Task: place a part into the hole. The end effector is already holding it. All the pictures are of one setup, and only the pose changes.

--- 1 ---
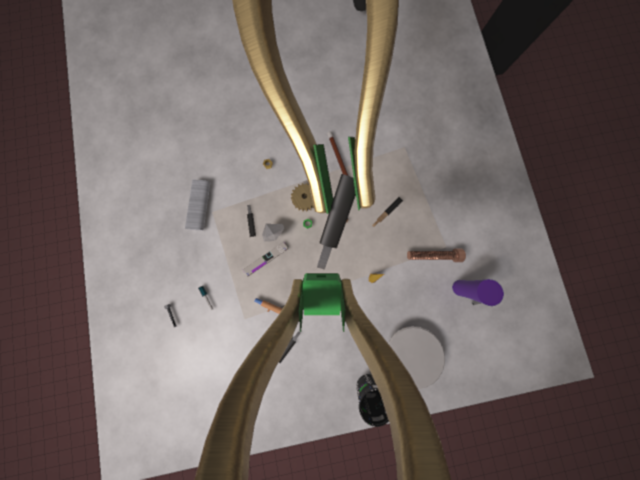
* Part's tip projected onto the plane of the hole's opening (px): (320, 280)
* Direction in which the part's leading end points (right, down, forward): [-0.28, 0.89, 0.36]

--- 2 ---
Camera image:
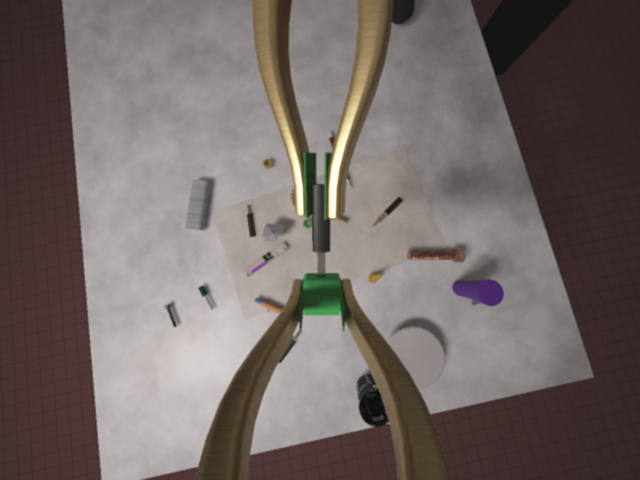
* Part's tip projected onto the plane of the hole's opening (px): (321, 276)
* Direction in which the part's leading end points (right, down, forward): [0.00, 0.93, 0.36]

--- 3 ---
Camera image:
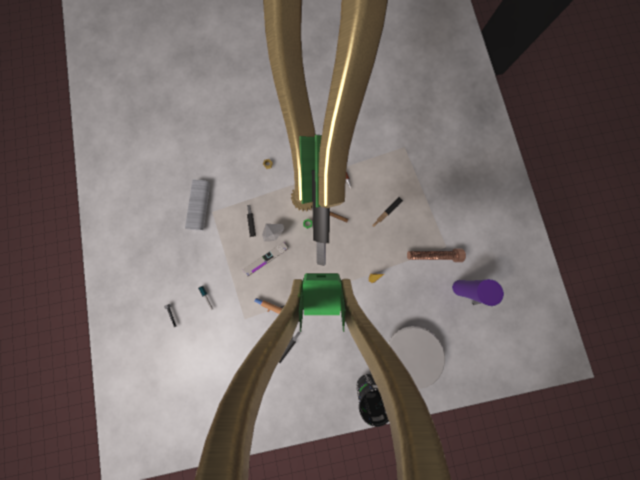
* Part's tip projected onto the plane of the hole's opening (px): (321, 278)
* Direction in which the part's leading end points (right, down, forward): [0.01, 0.93, 0.36]

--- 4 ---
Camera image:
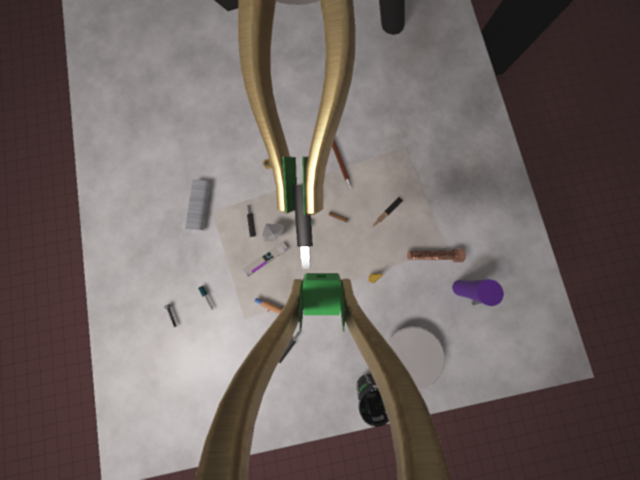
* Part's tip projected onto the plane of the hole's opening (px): (306, 269)
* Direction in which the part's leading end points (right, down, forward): [0.05, 0.98, 0.18]

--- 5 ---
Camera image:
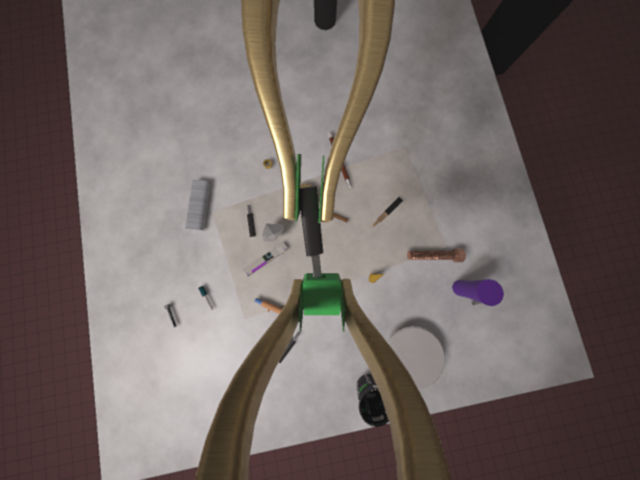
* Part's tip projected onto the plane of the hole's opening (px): (317, 277)
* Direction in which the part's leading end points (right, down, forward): [0.10, 0.93, 0.36]

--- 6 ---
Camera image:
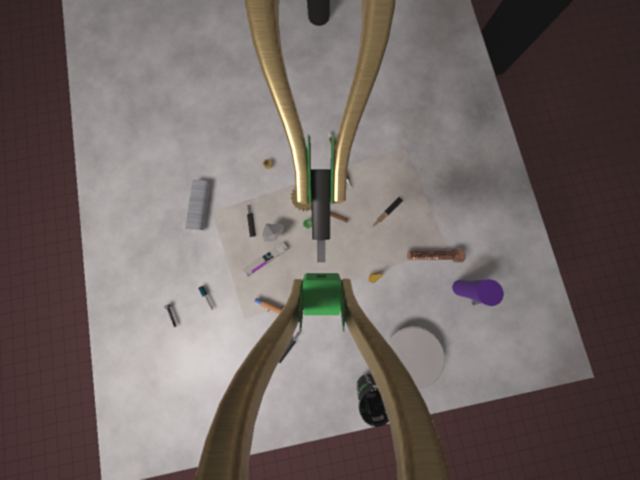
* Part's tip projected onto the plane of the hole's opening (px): (321, 276)
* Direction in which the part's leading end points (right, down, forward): [0.01, 0.93, 0.36]
